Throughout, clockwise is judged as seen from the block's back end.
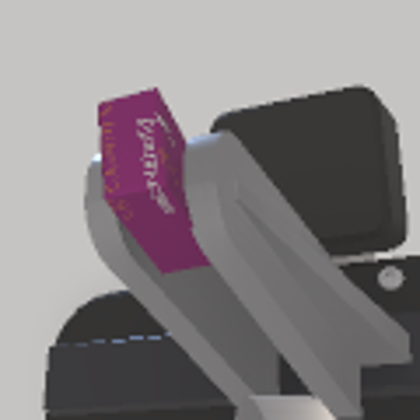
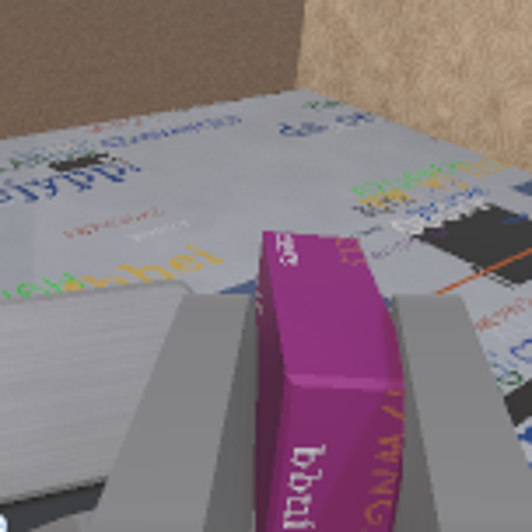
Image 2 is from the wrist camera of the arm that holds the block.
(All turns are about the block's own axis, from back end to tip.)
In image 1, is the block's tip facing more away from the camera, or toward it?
toward
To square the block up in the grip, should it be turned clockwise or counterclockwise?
counterclockwise
